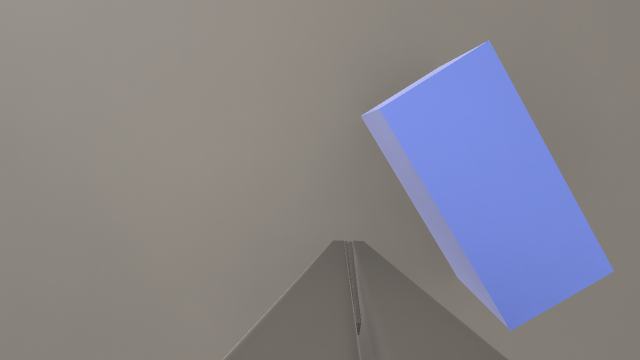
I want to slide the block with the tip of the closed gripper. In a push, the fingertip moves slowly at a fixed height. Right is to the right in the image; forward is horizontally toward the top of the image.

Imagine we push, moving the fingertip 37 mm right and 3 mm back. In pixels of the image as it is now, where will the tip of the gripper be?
(479, 255)

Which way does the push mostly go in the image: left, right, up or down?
right

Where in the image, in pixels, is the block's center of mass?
(470, 183)

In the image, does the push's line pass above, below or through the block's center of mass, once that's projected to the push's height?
Below it

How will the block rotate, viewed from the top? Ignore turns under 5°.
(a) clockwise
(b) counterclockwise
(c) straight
b

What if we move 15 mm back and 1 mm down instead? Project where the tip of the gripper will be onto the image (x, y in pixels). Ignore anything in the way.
(346, 296)

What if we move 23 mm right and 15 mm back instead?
(429, 297)
